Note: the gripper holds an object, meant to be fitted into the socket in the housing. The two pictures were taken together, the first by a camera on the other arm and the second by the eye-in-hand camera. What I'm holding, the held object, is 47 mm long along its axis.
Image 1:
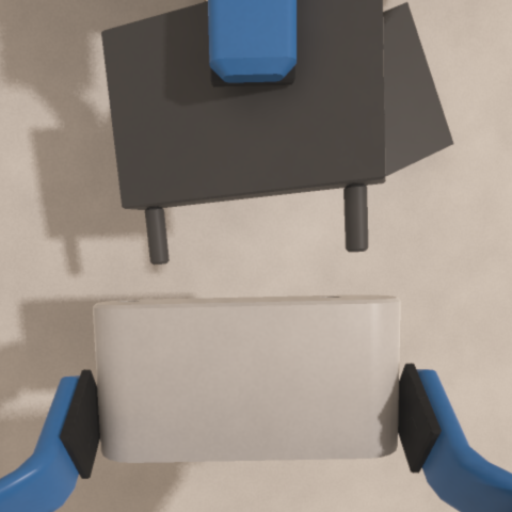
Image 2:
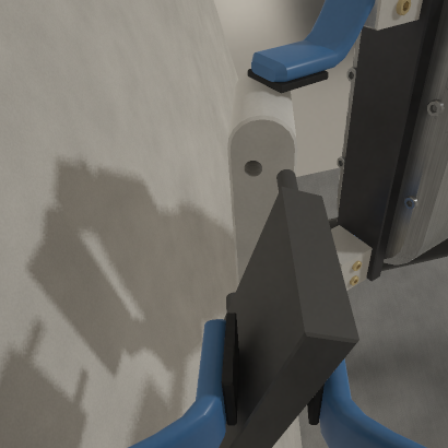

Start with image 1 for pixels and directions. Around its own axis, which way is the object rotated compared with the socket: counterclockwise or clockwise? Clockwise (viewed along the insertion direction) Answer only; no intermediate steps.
Clockwise
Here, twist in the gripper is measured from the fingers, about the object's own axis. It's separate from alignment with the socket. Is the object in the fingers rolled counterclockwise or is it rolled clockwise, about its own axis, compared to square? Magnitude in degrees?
Clockwise, 19°
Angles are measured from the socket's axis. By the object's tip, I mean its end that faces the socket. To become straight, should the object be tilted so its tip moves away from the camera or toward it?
It should be tilted so its tip moves toward the camera.
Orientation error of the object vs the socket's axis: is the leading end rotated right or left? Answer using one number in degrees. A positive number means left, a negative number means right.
-3
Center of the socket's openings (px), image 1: [229, 299]
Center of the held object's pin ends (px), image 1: [250, 258]
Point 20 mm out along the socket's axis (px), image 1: [227, 200]
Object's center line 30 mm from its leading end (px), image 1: [239, 101]
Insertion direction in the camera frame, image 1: [0.02, 0.99, 0.11]
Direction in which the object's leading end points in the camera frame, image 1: [0.08, 0.98, 0.17]
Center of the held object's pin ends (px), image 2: [256, 243]
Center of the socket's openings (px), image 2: [255, 236]
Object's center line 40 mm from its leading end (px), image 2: [268, 388]
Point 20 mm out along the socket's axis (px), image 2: [254, 289]
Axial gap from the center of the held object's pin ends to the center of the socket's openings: 8.2 mm
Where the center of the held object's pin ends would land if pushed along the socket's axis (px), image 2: [256, 223]
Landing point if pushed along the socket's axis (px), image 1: [251, 298]
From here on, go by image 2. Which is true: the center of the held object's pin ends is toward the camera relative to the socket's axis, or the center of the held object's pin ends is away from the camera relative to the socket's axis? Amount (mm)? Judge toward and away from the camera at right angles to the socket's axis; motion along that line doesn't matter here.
Toward, 4.6 mm
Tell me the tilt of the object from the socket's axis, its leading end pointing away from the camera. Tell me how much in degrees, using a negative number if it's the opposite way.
-3
